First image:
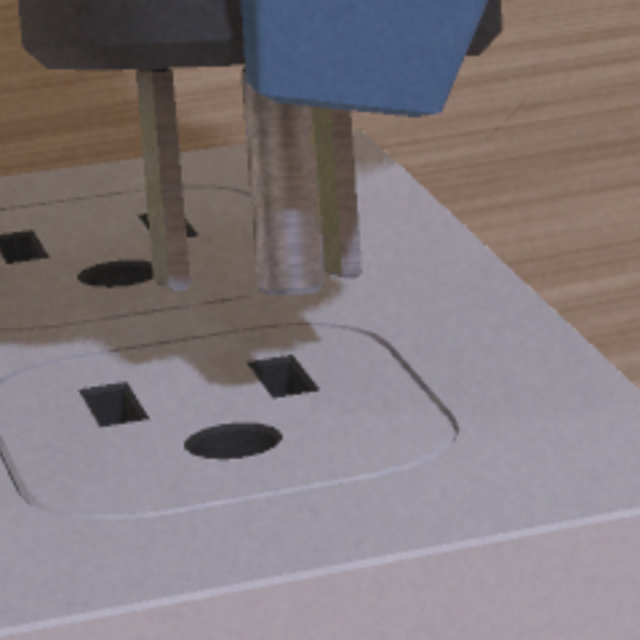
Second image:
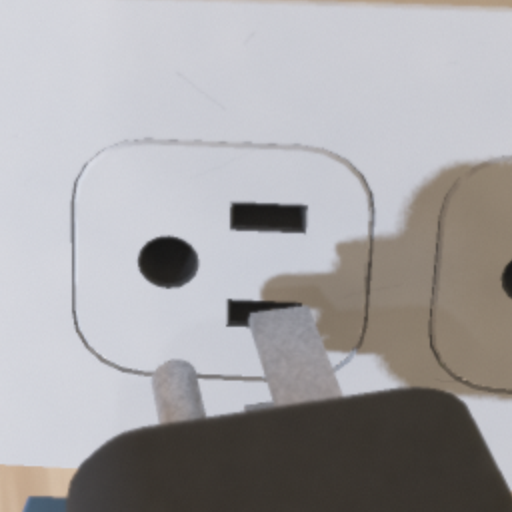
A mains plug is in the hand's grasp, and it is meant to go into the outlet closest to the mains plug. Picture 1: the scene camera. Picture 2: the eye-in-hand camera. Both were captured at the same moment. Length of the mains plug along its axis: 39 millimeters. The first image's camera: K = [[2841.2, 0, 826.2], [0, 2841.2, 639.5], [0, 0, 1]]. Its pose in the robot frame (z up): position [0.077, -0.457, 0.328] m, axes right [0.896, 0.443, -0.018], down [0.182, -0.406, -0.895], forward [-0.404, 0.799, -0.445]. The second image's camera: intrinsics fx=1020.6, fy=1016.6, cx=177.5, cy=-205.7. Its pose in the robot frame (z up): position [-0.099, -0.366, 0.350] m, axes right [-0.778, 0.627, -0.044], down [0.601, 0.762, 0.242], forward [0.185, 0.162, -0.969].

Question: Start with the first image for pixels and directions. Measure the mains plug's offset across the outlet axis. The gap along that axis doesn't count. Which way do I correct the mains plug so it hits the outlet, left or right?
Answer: left
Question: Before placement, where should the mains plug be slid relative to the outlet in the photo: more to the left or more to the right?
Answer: It should be slid more to the left.
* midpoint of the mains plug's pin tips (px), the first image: (273, 286)
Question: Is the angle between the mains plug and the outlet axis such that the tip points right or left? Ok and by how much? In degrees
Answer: left, 2 degrees
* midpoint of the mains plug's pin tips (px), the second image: (227, 365)
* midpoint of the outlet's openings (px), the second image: (220, 264)
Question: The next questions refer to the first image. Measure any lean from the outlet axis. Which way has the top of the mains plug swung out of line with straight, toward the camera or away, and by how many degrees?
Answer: Away from the camera, 14°
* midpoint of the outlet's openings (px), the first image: (214, 413)
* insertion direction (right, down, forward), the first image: [0.02, 0.90, 0.44]
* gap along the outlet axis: 9 mm
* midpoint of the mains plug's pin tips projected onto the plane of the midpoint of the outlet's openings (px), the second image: (227, 306)
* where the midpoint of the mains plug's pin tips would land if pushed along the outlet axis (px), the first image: (285, 396)
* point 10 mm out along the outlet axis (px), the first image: (198, 282)
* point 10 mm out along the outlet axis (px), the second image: (220, 331)
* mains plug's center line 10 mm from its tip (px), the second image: (251, 452)
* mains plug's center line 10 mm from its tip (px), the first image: (262, 147)
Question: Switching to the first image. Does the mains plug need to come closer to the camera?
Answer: Yes.
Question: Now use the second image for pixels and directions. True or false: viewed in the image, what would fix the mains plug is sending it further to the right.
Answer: False
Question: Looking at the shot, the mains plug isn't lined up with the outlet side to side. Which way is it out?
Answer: Right
